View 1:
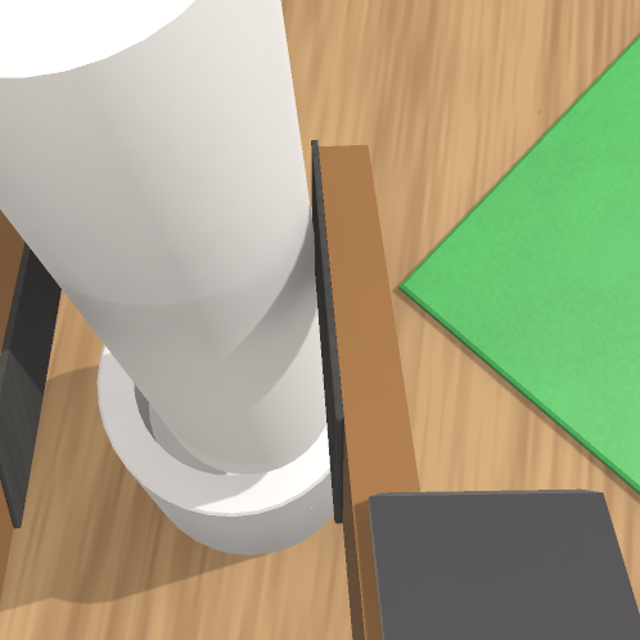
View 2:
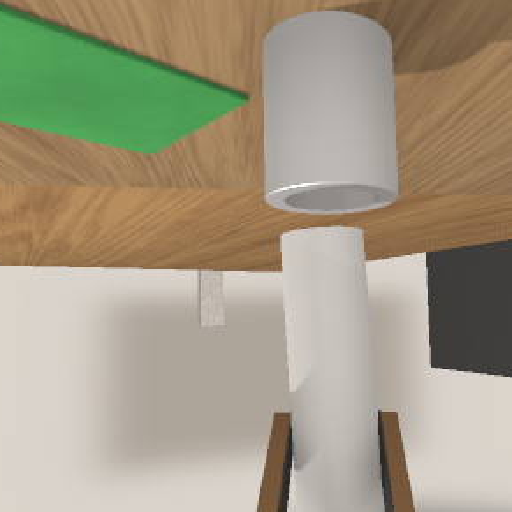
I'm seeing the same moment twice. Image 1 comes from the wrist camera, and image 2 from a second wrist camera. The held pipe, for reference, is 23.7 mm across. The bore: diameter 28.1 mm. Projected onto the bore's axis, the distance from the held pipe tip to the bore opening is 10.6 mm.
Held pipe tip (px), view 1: (247, 385)
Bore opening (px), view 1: (229, 376)
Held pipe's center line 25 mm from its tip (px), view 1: (225, 332)
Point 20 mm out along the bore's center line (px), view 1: (218, 337)
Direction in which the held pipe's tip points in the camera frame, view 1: [0.15, 0.43, 0.89]
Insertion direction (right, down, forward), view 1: [0.10, 0.43, 0.89]
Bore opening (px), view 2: (331, 200)
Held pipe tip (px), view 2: (321, 234)
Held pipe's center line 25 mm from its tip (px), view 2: (327, 322)
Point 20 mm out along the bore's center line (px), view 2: (333, 268)
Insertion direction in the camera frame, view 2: [-0.03, -1.00, 0.09]
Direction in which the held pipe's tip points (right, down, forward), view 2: [-0.07, -0.99, 0.09]
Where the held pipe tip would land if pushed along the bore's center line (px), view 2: (320, 197)
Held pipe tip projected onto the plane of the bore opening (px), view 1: (251, 403)
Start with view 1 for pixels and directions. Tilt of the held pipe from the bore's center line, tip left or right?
Right
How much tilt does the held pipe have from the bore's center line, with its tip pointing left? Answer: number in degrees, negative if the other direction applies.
-2
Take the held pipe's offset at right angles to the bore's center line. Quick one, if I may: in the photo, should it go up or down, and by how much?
Up, 4 mm
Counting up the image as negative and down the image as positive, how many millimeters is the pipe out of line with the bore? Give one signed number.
+4 mm
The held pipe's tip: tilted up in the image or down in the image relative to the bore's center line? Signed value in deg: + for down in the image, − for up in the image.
0
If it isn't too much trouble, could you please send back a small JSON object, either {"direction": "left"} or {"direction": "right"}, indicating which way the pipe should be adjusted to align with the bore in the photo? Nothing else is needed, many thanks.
{"direction": "left"}
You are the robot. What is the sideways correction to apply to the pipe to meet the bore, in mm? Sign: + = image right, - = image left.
-3 mm
